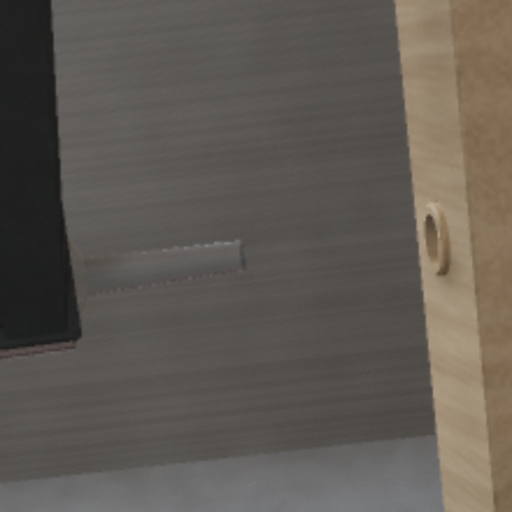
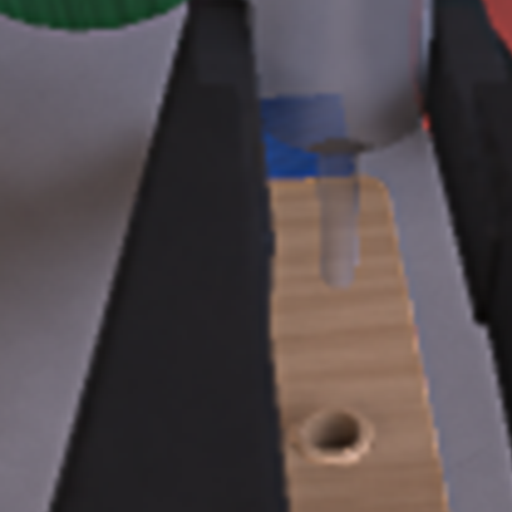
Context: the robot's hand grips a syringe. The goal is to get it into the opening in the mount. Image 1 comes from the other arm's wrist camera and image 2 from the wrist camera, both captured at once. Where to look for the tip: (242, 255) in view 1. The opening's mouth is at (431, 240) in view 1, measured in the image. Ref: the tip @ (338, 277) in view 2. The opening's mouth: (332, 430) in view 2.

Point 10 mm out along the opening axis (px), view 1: (363, 249)
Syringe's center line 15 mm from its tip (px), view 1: (134, 270)
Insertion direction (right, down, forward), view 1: [0.97, -0.17, 0.18]
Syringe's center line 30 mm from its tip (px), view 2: (339, 61)
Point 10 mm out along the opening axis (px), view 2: (333, 374)
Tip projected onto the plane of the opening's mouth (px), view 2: (335, 438)
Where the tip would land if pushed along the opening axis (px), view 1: (430, 229)
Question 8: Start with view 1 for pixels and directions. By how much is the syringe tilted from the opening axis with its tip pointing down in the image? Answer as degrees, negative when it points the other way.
0
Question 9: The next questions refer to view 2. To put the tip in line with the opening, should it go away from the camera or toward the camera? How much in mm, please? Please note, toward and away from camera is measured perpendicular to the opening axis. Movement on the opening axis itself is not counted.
Away, 1 mm
